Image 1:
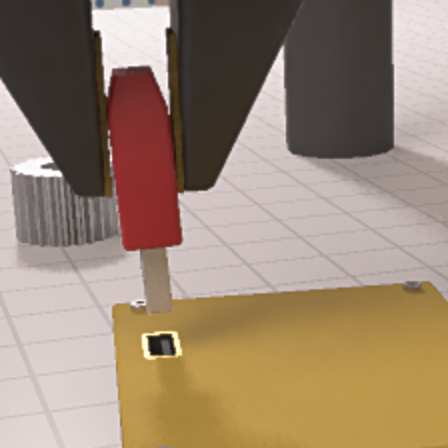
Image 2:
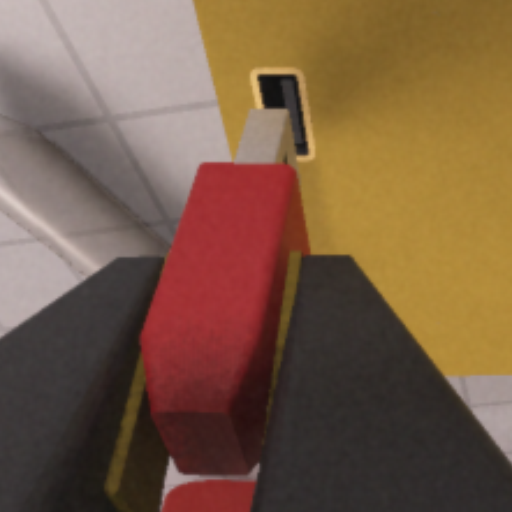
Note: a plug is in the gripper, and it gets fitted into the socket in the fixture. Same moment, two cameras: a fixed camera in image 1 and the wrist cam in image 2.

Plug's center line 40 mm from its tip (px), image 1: (133, 78)

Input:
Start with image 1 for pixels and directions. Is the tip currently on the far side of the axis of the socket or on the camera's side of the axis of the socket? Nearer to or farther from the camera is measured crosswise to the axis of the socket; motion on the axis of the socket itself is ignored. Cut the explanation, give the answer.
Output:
Far side

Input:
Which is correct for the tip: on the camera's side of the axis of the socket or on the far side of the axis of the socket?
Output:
Far side

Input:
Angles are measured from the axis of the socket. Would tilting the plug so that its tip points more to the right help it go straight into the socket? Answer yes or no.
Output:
no

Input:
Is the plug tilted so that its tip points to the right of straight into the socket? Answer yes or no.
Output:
yes
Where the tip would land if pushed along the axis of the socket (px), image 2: (283, 111)
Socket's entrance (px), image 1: (161, 345)
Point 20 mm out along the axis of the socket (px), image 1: (154, 236)
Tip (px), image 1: (158, 303)
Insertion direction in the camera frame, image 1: [0.02, 0.95, 0.31]
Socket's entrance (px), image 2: (284, 116)
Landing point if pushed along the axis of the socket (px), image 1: (161, 343)
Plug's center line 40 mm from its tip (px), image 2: (205, 432)
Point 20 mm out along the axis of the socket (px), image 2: (265, 226)
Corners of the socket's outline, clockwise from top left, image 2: (256, 73), (297, 73), (309, 155), (272, 155)
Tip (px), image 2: (277, 150)
